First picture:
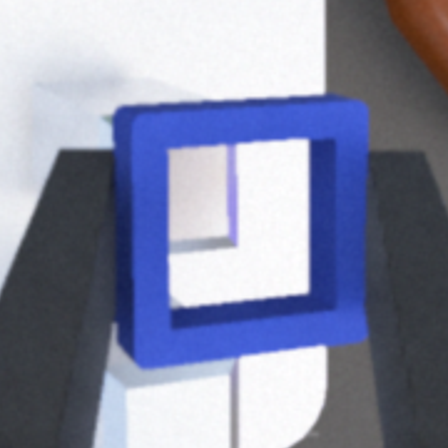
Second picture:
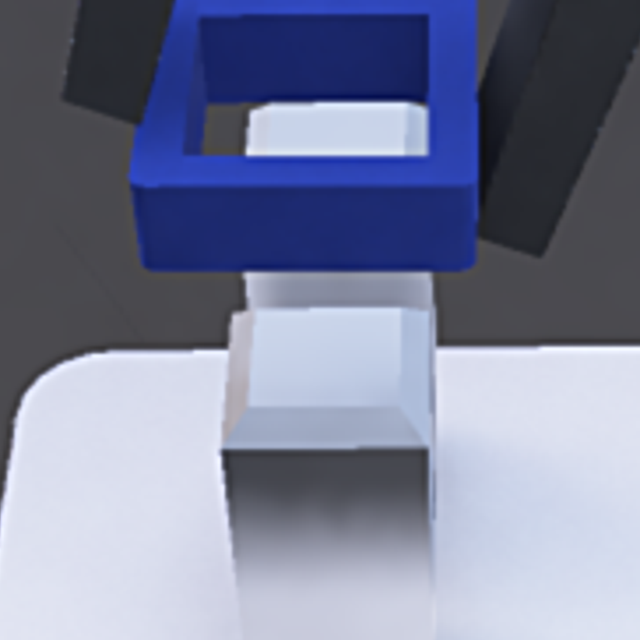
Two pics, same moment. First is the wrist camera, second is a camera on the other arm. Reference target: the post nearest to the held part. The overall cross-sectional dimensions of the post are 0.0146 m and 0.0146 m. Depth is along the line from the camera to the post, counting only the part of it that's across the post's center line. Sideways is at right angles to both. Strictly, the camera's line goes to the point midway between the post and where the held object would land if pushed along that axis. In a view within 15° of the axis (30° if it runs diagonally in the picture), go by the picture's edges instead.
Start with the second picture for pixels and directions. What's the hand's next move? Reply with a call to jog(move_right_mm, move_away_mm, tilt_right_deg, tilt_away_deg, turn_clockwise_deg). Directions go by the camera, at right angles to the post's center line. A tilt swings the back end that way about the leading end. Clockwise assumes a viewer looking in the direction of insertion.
jog(0.0, 0.0, -1, 0, 0)
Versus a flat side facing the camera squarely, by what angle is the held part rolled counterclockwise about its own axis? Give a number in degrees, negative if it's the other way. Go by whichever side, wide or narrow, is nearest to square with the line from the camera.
-4
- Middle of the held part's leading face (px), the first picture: x=229, y=217
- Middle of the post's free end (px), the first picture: x=176, y=187
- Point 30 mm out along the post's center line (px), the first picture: x=295, y=254
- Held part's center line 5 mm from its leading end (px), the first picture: x=249, y=228
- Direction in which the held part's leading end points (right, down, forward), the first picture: [-0.37, -0.05, 0.93]
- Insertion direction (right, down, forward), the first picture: [-0.38, -0.05, 0.92]
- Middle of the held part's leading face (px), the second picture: x=314, y=171
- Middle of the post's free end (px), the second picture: x=325, y=356
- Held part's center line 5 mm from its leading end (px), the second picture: x=310, y=102
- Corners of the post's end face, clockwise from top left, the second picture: x=255, y=309, x=401, y=307, x=399, y=406, x=247, y=407
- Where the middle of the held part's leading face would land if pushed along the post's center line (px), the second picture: x=326, y=356
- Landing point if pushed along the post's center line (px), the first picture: x=176, y=187
